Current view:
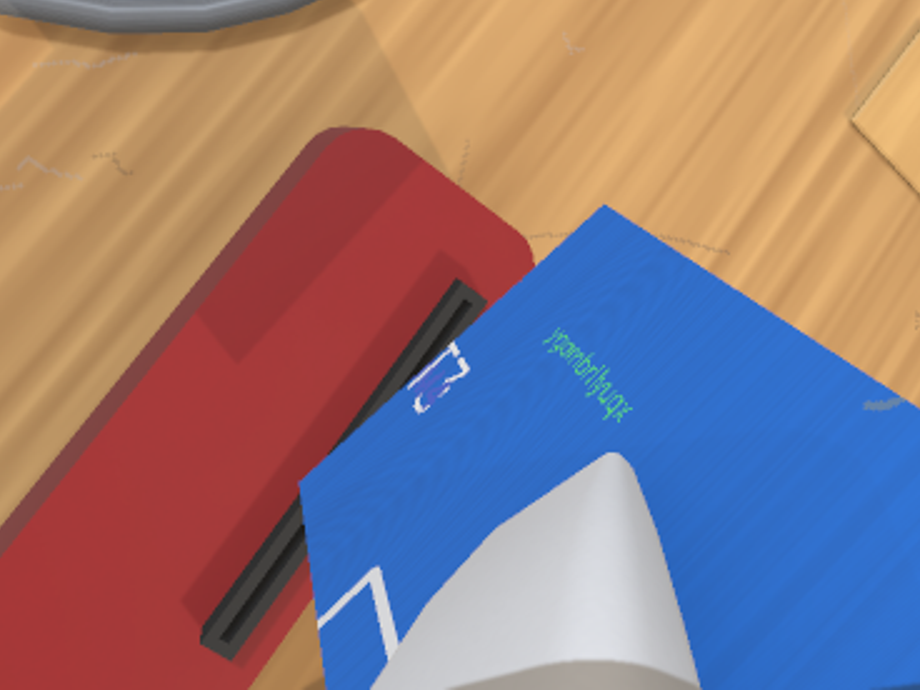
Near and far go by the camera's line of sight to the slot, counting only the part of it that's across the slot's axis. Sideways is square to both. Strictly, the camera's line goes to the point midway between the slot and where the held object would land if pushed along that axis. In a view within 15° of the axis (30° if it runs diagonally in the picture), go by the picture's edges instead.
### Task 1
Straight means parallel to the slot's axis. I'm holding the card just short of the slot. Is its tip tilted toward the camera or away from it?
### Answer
Toward the camera.
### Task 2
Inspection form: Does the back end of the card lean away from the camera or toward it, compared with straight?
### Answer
The back end leans 8° away from the camera.
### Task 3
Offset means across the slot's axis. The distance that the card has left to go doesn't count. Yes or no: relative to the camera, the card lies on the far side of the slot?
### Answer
No
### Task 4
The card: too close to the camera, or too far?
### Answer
Too close
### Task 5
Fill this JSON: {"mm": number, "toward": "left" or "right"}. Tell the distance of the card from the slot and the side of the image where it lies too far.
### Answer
{"mm": 20.4, "toward": "right"}
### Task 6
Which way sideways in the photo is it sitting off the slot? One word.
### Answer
right
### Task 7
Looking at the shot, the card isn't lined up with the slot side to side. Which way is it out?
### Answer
Right
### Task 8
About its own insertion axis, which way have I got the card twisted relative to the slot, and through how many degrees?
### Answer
Clockwise, through 11 degrees.
